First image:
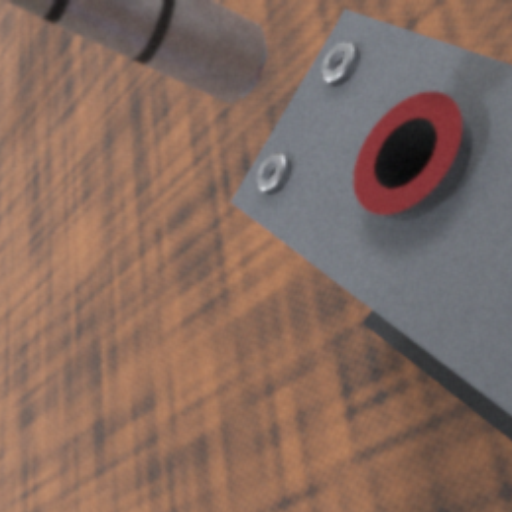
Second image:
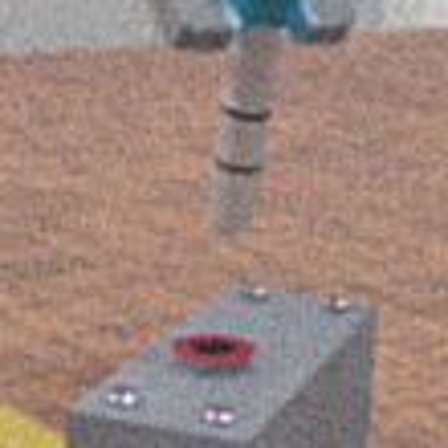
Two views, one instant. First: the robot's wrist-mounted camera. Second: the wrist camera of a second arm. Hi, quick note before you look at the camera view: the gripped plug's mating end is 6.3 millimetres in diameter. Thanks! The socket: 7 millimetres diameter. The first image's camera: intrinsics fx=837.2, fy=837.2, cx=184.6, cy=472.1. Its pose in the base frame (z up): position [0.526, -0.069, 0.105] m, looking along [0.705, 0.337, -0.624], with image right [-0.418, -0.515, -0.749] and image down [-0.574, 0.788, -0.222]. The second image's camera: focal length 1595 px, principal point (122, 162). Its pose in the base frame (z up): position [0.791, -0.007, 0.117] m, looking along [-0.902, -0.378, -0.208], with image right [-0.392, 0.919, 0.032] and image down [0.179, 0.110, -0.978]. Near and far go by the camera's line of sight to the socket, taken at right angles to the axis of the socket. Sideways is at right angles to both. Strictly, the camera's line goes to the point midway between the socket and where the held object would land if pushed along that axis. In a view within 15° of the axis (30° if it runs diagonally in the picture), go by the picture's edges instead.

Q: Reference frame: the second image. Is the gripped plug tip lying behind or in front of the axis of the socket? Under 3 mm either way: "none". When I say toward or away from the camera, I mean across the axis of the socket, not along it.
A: none
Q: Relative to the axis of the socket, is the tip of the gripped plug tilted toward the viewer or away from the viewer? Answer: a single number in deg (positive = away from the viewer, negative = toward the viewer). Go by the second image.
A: +9.8
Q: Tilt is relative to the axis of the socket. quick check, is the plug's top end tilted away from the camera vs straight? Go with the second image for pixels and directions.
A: no
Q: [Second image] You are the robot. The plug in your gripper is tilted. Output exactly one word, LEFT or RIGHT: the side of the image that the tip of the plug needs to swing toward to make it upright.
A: RIGHT
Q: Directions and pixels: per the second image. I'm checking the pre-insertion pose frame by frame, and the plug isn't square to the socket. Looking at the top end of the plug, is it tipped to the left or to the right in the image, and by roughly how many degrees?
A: To the right, about 5.4°
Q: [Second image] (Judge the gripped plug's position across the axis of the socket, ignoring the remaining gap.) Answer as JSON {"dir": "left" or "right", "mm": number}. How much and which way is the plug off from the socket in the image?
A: {"dir": "right", "mm": 1.3}
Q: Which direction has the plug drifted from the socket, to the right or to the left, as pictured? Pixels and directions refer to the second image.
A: It has drifted to the right.
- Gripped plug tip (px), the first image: (251, 69)
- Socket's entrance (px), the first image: (404, 153)
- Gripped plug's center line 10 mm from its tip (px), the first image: (145, 16)
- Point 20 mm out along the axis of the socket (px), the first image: (258, 38)
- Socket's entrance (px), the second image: (213, 347)
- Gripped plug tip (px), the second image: (228, 225)
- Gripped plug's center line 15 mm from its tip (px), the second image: (244, 122)
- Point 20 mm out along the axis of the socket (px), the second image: (219, 208)
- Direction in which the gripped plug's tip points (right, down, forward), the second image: [-0.11, 0.92, 0.38]
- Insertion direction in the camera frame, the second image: [-0.03, 0.98, 0.21]
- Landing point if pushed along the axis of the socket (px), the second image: (222, 353)
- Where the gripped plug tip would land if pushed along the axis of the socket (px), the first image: (382, 167)
